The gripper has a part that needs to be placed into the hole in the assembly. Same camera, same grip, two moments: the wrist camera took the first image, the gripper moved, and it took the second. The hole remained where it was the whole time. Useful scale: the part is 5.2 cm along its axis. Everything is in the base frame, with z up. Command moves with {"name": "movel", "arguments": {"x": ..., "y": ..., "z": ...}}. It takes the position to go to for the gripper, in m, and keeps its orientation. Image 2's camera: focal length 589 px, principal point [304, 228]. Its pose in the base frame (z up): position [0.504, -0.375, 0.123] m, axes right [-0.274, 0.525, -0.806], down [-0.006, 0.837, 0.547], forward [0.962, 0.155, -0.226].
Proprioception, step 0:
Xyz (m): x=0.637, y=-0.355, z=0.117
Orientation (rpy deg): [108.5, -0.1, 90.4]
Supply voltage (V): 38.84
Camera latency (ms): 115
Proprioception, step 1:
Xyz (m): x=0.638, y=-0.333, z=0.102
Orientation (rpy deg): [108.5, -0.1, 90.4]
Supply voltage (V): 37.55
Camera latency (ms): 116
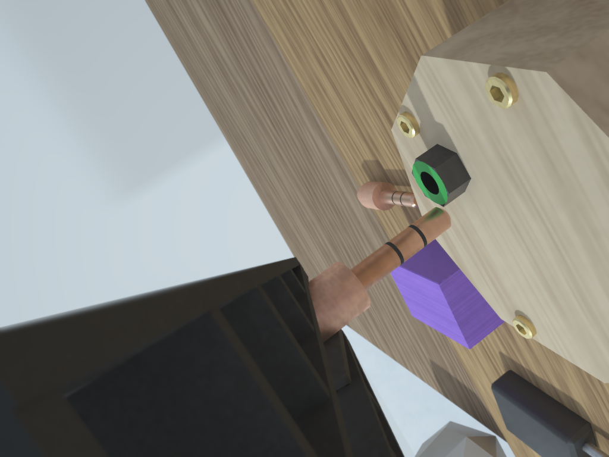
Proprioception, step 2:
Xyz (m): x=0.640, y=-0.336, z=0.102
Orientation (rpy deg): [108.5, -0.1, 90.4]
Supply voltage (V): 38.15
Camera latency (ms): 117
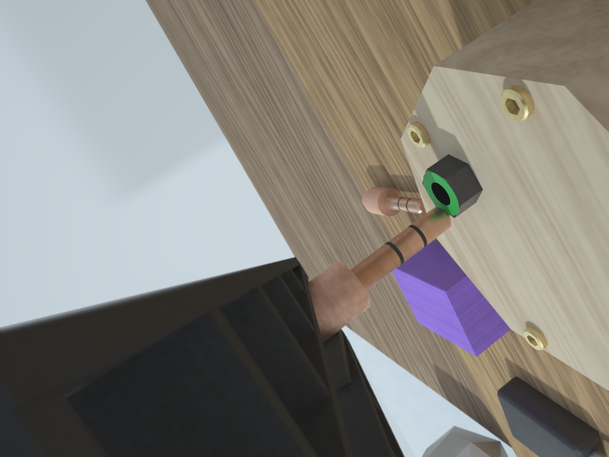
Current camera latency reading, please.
117 ms
